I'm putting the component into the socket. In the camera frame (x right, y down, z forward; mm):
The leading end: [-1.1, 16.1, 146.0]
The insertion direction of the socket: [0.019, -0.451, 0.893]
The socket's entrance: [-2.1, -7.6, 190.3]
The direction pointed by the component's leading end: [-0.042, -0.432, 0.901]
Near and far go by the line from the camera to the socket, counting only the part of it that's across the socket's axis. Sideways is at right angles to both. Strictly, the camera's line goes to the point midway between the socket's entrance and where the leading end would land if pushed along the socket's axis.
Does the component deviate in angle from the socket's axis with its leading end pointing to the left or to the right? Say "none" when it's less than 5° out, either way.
none
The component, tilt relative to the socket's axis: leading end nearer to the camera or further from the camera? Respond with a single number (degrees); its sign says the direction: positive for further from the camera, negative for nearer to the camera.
1
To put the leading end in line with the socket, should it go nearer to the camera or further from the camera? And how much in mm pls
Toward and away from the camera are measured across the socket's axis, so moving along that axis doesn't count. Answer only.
nearer, 1.1 mm
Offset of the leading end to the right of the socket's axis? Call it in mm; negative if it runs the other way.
2.0
